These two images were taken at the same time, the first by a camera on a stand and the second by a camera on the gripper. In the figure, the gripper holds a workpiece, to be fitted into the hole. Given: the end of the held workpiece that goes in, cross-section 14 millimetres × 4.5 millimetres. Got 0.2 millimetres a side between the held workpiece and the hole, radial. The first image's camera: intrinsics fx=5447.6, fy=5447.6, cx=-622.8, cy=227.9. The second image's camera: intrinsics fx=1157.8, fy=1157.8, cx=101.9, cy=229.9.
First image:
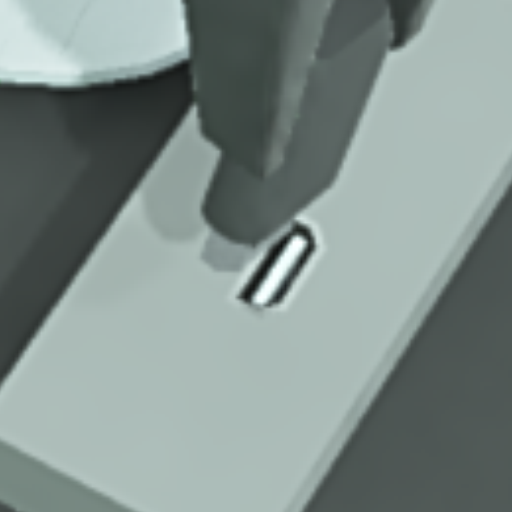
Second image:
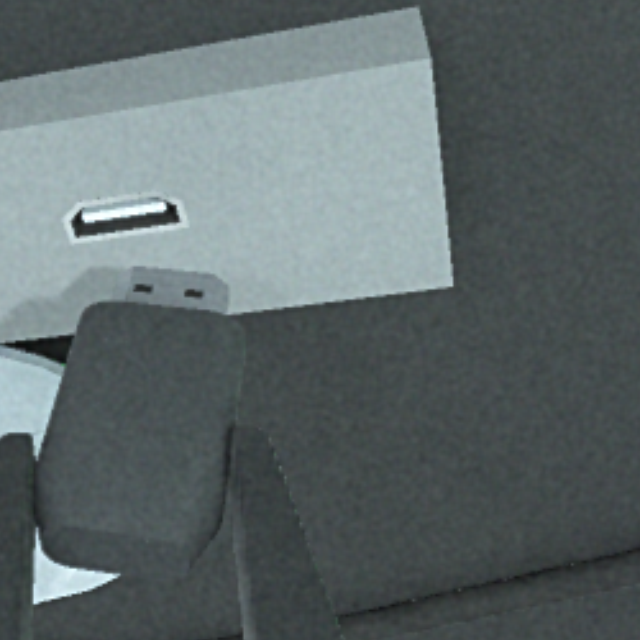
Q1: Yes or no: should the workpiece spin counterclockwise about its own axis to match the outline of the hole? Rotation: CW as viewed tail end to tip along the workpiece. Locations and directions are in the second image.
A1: Yes
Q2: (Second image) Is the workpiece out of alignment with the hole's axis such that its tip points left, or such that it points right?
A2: Right
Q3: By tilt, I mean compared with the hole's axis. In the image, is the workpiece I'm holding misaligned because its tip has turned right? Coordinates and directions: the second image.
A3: Yes
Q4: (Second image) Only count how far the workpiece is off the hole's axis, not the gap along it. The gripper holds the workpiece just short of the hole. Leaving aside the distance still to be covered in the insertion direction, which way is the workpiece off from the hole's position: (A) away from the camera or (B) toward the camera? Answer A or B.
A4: A
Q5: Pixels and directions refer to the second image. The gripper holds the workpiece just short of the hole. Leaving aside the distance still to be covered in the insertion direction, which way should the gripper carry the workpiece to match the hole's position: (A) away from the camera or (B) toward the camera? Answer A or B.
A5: B
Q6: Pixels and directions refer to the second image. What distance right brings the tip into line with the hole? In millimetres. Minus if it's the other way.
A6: -7
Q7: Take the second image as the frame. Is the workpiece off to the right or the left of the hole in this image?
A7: The right
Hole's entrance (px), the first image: (280, 266)
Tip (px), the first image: (250, 240)
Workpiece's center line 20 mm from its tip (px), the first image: (291, 134)
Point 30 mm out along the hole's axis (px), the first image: (324, 119)
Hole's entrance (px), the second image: (123, 216)
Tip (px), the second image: (173, 282)
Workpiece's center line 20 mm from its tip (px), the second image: (147, 399)
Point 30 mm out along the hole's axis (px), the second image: (102, 384)
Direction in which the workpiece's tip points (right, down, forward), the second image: [0.19, -0.62, 0.76]
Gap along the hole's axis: 11 mm
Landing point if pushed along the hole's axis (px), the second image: (177, 225)
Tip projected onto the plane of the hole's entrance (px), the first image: (234, 293)
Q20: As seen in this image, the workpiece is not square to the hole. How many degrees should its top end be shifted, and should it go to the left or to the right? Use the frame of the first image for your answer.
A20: 3 degrees, to the left
